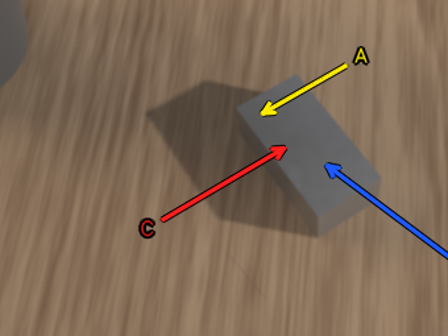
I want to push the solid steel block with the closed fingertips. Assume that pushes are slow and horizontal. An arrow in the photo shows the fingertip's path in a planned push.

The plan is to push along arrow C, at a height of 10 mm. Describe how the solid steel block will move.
It slides, and turns clockwise by about 30° (seen from above).
